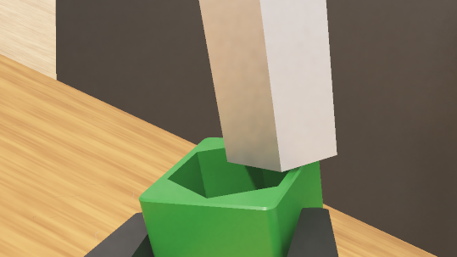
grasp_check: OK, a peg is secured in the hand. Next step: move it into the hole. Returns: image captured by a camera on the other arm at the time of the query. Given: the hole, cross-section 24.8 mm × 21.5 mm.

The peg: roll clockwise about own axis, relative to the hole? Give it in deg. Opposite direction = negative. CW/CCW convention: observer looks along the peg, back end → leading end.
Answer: -17
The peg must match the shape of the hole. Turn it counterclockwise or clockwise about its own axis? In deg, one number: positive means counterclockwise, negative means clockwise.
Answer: -17
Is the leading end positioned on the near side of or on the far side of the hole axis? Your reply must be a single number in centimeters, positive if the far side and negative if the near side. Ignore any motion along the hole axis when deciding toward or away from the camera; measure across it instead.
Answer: 0.6
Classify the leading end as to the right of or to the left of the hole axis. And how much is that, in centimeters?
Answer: 1.0 cm right
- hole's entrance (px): [235, 168]
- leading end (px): [283, 145]
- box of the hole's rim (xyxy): [171, 143, 296, 196]
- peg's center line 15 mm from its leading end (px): [275, 72]
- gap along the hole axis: 0.1 cm
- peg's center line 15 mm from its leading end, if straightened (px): [275, 72]
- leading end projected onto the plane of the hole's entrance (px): [284, 150]
